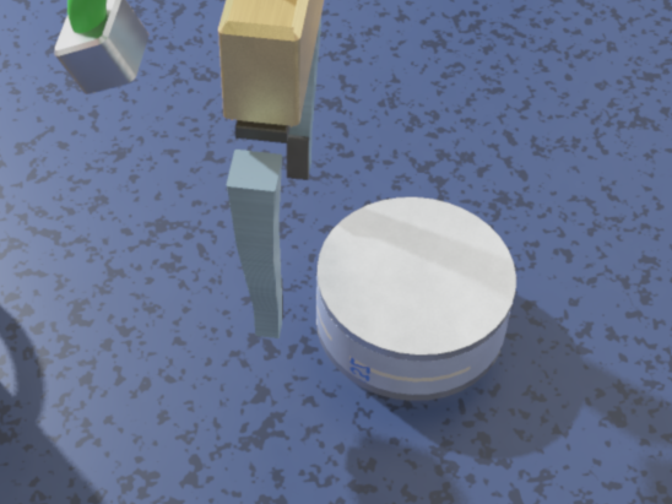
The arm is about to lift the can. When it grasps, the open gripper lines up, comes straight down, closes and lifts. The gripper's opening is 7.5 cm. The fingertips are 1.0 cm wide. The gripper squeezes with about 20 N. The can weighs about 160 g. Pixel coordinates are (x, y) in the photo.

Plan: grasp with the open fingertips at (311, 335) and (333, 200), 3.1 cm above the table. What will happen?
A finger catches its edge, and pushes it aside.
